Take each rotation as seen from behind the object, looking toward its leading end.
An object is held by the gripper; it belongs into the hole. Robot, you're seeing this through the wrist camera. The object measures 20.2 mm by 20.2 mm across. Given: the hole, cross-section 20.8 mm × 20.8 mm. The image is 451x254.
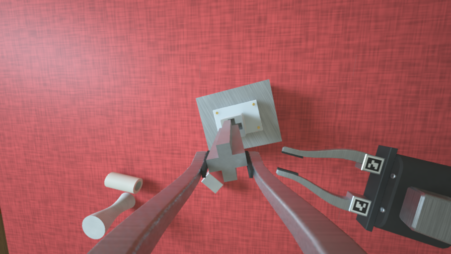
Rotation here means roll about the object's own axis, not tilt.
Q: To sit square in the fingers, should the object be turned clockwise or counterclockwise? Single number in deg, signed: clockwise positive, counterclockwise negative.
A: 12
